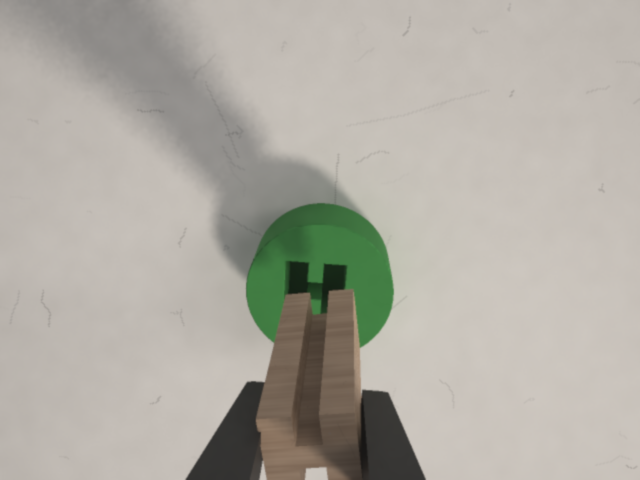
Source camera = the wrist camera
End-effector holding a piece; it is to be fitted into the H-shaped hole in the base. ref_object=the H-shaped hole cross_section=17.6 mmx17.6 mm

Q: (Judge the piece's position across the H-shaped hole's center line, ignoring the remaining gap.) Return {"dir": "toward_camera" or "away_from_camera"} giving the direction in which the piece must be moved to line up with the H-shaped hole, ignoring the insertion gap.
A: {"dir": "away_from_camera"}
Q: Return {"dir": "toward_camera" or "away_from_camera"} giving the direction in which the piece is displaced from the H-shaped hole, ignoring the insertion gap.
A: {"dir": "toward_camera"}
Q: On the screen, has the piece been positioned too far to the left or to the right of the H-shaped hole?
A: It has been positioned too far to the right.
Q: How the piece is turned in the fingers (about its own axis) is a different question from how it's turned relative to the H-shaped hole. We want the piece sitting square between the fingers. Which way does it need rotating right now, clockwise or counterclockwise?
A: It needs rotating clockwise, by 10°.
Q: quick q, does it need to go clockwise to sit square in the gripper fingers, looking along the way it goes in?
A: yes
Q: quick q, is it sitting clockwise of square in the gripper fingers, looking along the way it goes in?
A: no
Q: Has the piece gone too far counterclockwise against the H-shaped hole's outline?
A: Yes
